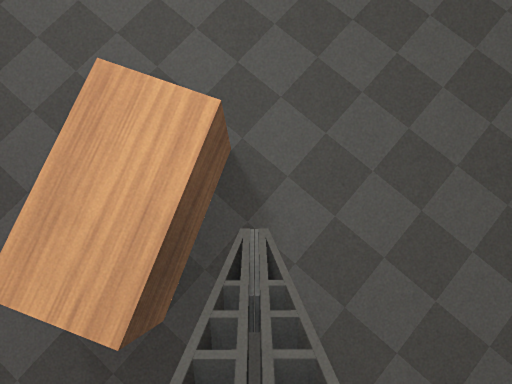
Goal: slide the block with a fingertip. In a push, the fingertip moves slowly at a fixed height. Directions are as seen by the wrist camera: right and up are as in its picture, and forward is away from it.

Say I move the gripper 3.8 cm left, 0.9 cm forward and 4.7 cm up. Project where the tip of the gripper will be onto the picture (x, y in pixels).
(144, 103)

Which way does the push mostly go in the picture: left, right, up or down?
up

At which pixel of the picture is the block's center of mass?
(134, 205)

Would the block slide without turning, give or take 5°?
No

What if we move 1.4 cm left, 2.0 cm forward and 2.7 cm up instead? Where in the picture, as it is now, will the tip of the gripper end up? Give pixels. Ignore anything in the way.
(217, 165)

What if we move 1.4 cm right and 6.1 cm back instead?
(349, 305)
